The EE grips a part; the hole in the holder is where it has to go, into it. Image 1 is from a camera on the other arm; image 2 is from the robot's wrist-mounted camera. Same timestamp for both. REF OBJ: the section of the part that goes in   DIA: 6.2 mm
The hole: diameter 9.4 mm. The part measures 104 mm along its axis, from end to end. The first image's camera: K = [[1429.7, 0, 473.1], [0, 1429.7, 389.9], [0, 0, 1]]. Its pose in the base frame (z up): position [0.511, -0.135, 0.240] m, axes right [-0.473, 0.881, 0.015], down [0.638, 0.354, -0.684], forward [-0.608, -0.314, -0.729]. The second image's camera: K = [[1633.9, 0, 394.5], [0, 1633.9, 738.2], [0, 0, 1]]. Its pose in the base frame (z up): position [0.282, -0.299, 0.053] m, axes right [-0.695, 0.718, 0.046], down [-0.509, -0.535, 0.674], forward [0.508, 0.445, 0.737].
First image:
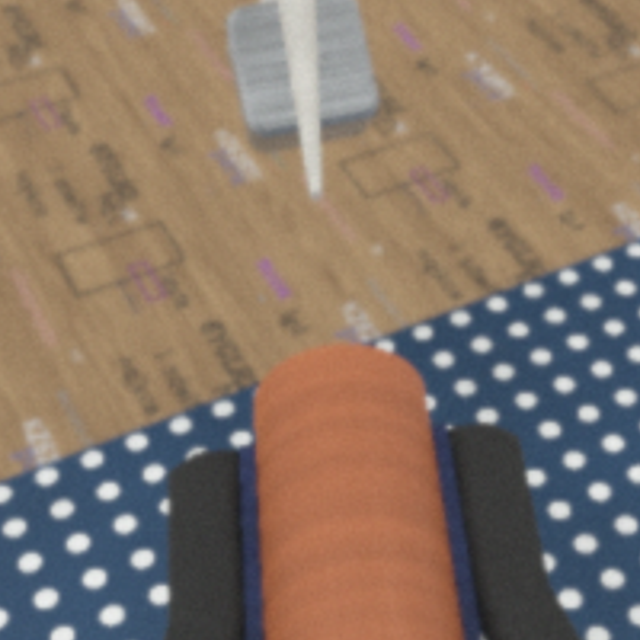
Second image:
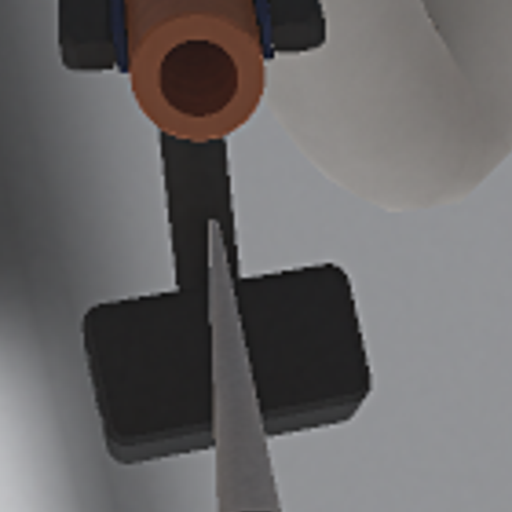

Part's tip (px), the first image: [316, 195]
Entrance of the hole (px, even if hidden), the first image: [340, 400]
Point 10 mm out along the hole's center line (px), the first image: [332, 324]
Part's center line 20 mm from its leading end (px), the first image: [304, 77]
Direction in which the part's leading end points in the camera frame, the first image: [0.14, 0.74, -0.66]
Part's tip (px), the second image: [213, 224]
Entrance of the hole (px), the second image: [198, 78]
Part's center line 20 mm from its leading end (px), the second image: [226, 328]
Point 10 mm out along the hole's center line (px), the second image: [203, 120]
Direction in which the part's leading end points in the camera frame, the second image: [-0.14, -0.74, 0.65]
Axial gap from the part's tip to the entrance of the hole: 22.9 mm
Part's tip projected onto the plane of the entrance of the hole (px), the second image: [201, 122]
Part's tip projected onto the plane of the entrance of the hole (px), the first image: [332, 360]
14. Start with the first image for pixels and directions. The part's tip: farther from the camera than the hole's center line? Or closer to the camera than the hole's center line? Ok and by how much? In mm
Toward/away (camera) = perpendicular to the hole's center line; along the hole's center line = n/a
5.5 mm closer
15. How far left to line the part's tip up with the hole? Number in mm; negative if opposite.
-0.3
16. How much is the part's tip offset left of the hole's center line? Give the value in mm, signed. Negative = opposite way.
0.3
